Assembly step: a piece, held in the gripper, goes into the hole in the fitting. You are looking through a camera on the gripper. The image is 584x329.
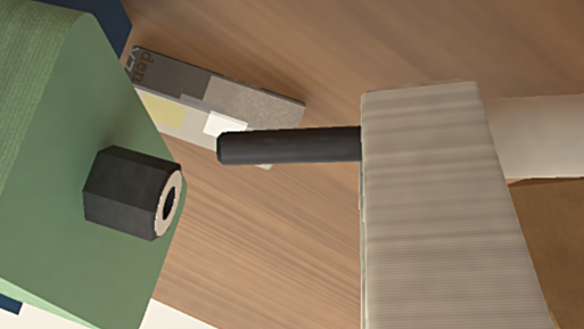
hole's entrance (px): (168, 203)
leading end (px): (217, 148)
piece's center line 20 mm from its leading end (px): (403, 142)
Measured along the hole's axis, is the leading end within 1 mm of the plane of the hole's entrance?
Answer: no
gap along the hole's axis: 6.0 mm
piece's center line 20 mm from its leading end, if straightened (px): (397, 197)
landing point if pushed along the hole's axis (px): (169, 135)
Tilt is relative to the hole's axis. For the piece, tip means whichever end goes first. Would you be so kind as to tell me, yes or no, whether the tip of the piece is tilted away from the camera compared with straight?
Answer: No
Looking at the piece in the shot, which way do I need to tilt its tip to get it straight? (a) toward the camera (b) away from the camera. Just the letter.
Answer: b
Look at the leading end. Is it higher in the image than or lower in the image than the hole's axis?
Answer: higher
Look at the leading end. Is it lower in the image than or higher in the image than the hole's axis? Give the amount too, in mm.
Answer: 8.0 mm higher
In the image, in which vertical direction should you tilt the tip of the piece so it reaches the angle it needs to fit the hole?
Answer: Up
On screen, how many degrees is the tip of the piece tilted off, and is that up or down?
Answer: 18°, down
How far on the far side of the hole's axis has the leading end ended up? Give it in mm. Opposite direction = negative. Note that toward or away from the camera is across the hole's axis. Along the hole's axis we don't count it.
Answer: -8.3
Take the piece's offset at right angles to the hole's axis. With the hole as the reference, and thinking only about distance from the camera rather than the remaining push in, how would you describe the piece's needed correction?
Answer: Further from the camera
